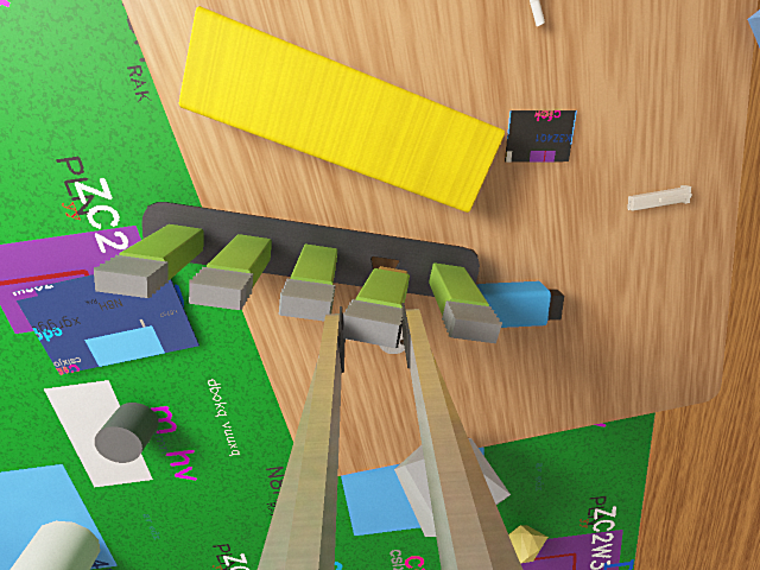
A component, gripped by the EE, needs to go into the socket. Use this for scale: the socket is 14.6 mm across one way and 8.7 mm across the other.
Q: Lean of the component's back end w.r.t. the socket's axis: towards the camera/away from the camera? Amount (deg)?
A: 8° towards

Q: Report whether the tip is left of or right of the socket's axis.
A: right

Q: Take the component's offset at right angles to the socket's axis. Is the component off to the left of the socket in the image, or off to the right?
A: It's off to the right.

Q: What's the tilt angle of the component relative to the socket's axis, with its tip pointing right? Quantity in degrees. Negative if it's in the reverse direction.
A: 9

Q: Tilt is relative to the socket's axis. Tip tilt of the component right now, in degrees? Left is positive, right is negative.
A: -9°

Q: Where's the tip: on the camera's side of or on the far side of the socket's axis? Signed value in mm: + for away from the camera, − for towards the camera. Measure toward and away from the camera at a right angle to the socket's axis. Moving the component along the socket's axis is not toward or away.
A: 2.4

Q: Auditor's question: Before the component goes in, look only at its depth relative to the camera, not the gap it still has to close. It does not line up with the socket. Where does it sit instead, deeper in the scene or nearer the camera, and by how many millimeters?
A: Deeper in the scene, 2.4 mm

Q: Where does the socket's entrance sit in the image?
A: [384, 266]

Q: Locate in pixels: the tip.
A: [392, 276]

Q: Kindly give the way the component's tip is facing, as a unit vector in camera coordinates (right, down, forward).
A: [0.14, -0.26, 0.96]

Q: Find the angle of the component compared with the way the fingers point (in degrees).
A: 17

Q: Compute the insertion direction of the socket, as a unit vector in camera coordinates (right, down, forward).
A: [-0.03, -0.37, 0.93]

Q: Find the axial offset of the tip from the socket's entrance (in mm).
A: 9.7

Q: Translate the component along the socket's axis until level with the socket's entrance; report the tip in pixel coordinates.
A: [391, 269]
